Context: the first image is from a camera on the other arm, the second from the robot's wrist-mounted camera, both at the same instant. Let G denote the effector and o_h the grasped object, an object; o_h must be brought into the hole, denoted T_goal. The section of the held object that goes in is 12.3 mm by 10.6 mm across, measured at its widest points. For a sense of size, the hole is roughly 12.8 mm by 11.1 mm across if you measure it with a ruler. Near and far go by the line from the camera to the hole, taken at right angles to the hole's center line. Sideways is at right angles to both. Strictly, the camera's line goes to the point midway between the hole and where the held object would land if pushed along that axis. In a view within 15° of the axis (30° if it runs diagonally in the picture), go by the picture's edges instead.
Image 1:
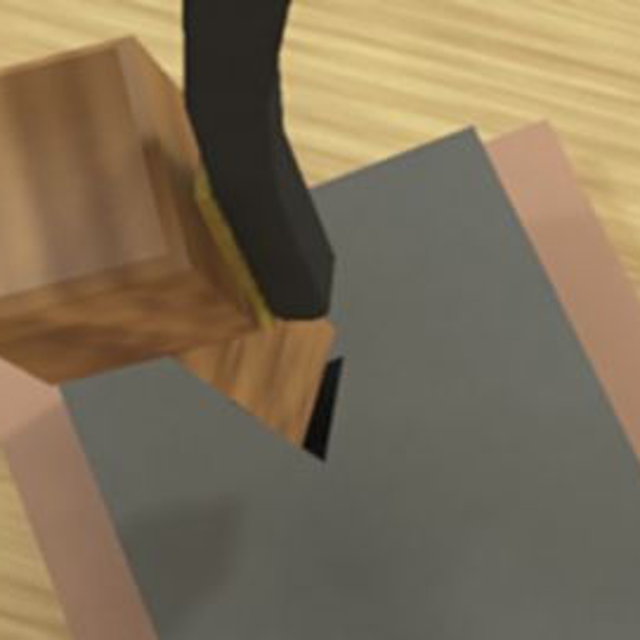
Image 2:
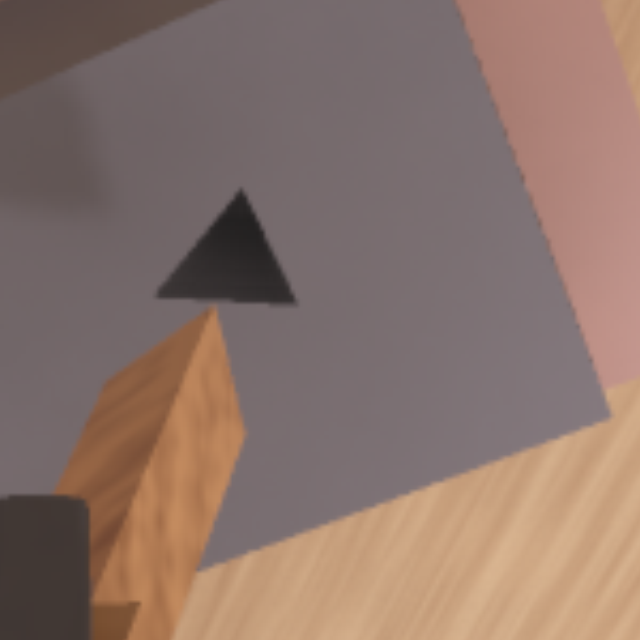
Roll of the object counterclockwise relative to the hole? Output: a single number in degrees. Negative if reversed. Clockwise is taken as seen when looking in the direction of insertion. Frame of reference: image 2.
-10.8

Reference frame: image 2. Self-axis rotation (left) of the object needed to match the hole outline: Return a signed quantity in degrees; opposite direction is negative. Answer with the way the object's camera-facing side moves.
10.8

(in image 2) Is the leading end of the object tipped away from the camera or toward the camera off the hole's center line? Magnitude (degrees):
Away, 3.2°

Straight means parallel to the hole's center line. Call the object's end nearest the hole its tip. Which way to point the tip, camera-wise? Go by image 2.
Toward the camera.

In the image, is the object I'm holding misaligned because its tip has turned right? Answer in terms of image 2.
Yes

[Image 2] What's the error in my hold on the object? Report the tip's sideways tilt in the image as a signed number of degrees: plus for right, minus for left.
15.4°

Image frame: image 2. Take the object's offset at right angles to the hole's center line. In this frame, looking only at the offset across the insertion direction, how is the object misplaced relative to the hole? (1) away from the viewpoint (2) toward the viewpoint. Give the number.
1

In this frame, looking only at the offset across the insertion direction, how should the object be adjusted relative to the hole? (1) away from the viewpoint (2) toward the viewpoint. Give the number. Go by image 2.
2

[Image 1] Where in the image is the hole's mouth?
(299, 406)

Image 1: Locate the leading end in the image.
(285, 381)

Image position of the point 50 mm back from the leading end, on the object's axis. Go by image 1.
(94, 224)

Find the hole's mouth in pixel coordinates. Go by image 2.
(231, 264)

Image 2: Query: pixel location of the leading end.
(190, 368)

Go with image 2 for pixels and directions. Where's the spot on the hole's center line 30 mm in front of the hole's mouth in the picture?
(259, 473)

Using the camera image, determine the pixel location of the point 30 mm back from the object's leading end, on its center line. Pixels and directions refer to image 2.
(98, 591)

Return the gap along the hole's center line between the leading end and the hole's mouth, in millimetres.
13 mm

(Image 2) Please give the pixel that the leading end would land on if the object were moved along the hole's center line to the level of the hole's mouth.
(182, 285)

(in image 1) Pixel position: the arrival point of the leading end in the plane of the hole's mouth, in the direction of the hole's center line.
(315, 441)

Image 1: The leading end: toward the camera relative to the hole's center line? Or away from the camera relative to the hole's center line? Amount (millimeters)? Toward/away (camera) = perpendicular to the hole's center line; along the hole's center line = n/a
Toward, 5 mm

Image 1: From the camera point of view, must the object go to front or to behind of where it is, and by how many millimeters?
To behind, 5 mm
